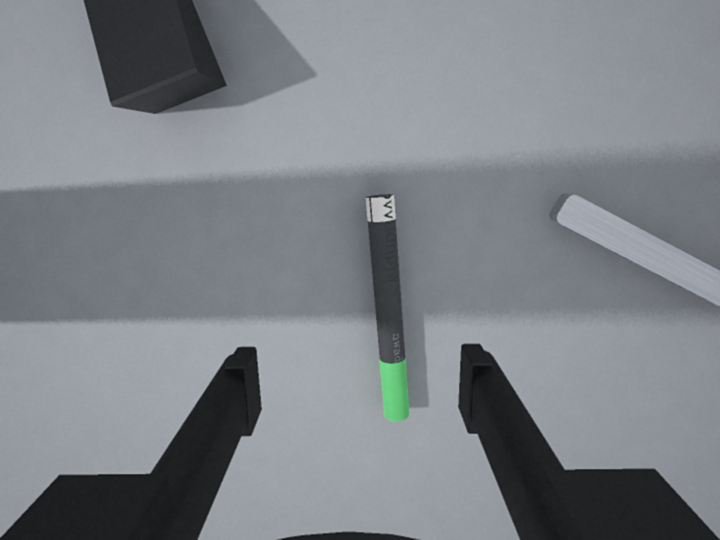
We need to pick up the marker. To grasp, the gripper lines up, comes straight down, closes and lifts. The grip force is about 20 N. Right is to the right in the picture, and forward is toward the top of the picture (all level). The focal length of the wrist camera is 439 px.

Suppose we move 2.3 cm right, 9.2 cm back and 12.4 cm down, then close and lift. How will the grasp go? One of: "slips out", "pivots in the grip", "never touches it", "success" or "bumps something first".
success

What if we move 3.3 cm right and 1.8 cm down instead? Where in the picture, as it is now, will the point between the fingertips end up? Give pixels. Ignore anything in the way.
[450, 353]
